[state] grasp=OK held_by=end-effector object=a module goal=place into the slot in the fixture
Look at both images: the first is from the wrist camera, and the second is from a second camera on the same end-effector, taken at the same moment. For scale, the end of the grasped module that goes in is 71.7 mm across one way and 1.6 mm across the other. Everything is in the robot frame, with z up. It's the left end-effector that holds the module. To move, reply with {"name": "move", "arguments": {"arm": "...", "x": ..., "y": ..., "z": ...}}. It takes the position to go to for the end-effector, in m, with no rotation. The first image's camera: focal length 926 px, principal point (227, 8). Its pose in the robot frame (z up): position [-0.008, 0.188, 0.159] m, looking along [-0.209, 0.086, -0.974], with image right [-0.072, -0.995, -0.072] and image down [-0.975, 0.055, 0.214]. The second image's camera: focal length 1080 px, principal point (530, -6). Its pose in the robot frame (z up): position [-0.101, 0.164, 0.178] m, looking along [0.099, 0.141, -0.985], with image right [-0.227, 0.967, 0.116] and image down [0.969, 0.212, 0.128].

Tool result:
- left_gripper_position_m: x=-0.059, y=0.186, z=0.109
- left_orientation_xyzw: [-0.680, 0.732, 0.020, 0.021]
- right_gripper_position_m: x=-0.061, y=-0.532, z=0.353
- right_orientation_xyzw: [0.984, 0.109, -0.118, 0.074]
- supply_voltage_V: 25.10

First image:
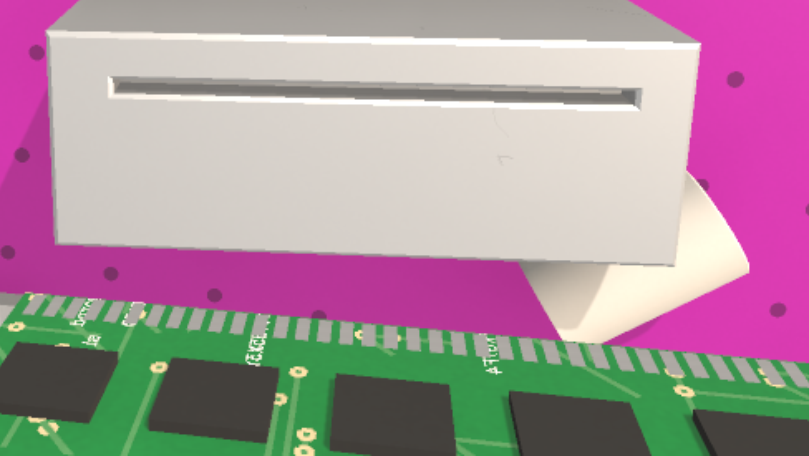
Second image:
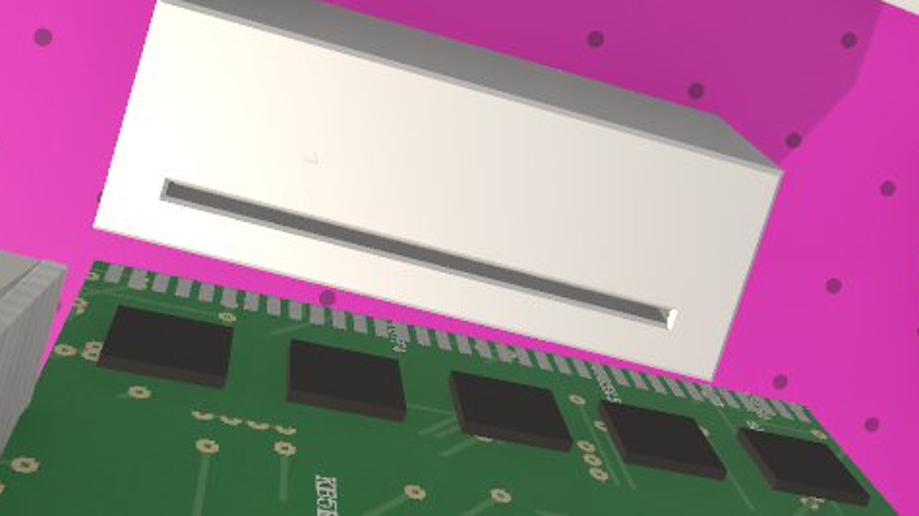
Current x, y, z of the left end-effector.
x=-0.059, y=0.186, z=0.109
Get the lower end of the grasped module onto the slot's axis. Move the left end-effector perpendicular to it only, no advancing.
{"name": "move", "arguments": {"arm": "left", "x": -0.050, "y": 0.184, "z": 0.109}}
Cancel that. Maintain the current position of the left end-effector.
{"name": "move", "arguments": {"arm": "left", "x": -0.059, "y": 0.186, "z": 0.109}}
